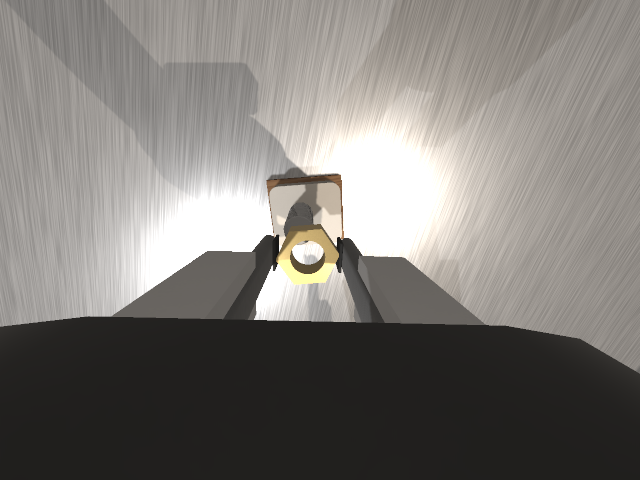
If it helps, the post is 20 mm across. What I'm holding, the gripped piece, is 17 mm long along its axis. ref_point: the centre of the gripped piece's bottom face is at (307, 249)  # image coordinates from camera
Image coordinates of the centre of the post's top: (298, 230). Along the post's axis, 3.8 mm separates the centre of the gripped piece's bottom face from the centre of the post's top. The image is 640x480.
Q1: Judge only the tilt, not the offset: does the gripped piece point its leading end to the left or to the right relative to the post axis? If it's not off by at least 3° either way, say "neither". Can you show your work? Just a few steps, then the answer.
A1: Leading end at (307, 249)
10 mm back along its center line: (307, 254)
If it were straight, that would be at (308, 255)
The difference has a component of 0.3 px to the left
At about 1.66 px/mm, that's 0.3 / 1.66 = 0.2 mm
Its back end leans asin(0.2 / 10) = 1° that way, so its leading end points to the right
So: neither
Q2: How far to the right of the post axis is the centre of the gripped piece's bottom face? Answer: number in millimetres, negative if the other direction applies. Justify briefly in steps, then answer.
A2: Leading end at (307, 249), post at (298, 230)
Gap along the axis ≈ 3.8 mm
Pushed straight on, it lands at (307, 247)
Its miss has a component of 9.9 px to the right
Scale that way ≈ 1.55 px/mm
Offset = 9.9 / 1.55 = 6.4 mm
So: 6.4
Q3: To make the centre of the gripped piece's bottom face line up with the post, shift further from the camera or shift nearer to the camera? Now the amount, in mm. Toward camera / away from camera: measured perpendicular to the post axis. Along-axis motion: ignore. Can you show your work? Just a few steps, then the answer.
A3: Leading end at (307, 249), post at (298, 230)
Gap along the axis ≈ 3.8 mm
Pushed straight on, it lands at (307, 247)
Its miss has a component of 16.3 px further from the camera
Scale that way ≈ 1.47 px/mm
Offset = 16.3 / 1.47 = 11.1 mm
So: nearer, 11.1 mm
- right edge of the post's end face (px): (312, 231)
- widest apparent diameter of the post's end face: 28 px
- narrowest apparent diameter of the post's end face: 27 px
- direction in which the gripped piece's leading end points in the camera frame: [-0.04, -0.23, 0.97]
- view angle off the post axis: 16°
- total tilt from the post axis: 5°
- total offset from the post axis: 12.8 mm
